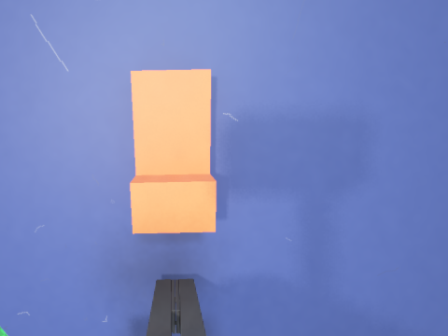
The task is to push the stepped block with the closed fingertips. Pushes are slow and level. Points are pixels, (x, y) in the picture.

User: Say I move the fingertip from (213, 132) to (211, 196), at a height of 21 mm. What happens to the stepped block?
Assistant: It slides, and turns clockwise by about 20° (seen from above).
